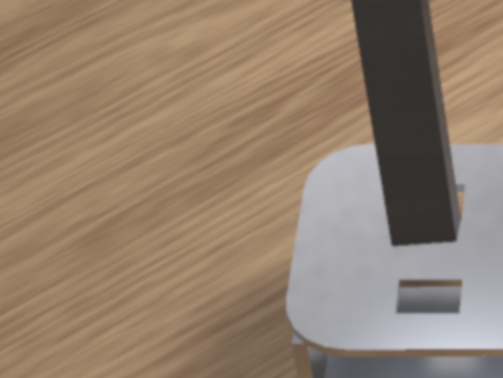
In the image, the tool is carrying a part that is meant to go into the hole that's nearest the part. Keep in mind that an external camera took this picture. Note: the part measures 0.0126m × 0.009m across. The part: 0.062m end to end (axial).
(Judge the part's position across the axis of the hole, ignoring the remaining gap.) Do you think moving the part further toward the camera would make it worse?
Yes
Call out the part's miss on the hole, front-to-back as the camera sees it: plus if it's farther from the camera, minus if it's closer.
-3.3 mm
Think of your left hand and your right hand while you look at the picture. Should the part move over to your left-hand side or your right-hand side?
It should move over to the left-hand side.
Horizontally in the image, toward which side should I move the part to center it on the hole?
The left.
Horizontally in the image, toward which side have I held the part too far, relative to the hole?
The right.
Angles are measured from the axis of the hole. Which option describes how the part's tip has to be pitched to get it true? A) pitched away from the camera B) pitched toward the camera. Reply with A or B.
A
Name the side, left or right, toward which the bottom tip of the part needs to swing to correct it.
left
